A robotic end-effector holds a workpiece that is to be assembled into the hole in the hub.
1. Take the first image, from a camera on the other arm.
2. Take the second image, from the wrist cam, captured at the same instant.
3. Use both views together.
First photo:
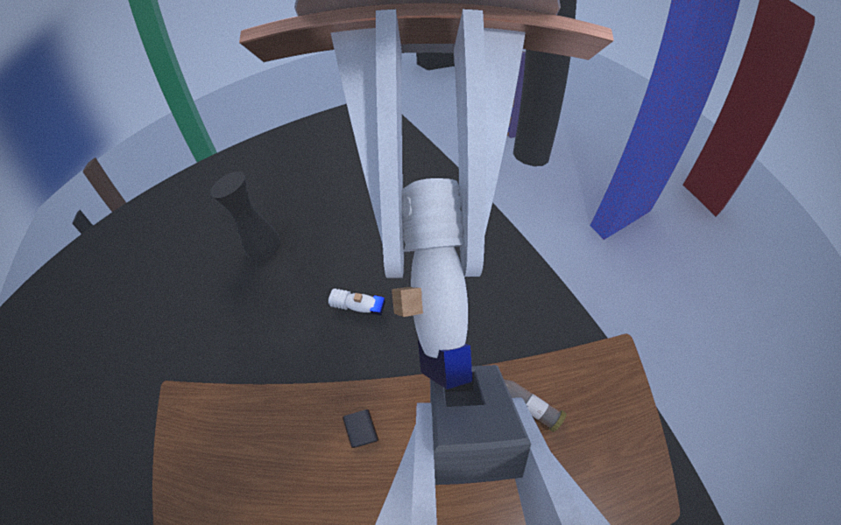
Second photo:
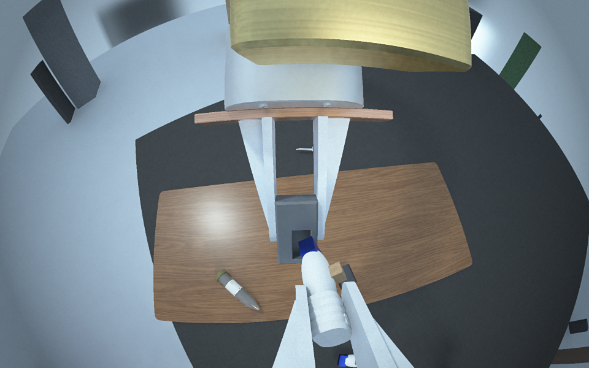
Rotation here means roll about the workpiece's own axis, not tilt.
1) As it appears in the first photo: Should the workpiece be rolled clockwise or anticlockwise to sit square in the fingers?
clockwise
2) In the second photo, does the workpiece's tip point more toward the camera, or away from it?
away
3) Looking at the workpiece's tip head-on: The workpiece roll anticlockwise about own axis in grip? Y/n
no
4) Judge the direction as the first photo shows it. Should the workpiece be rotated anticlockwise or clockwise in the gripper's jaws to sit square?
clockwise
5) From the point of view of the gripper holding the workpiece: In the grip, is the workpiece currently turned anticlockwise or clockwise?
anticlockwise
